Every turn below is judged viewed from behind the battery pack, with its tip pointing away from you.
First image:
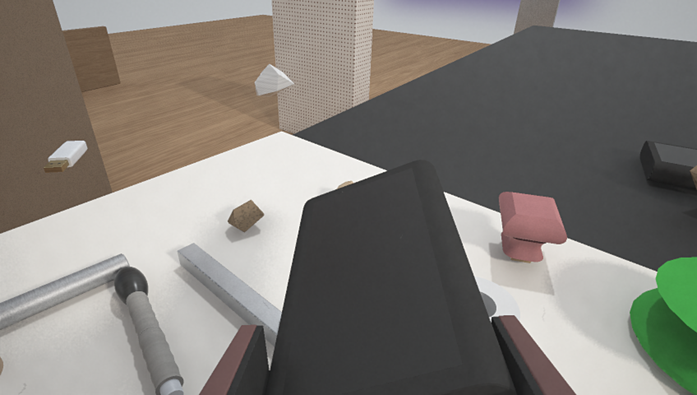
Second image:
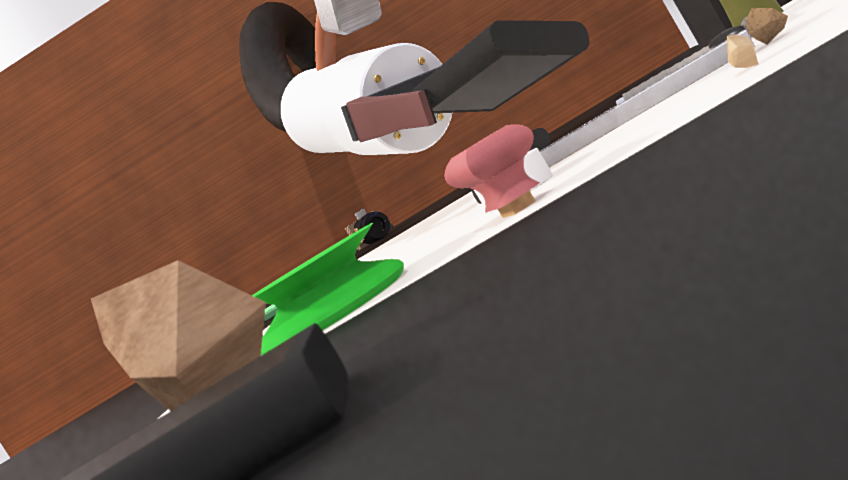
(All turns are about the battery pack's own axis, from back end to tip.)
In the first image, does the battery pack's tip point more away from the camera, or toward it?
away
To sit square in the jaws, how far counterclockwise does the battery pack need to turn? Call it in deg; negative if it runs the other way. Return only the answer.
-19
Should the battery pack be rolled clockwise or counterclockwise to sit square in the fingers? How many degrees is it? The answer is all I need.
clockwise, 19°
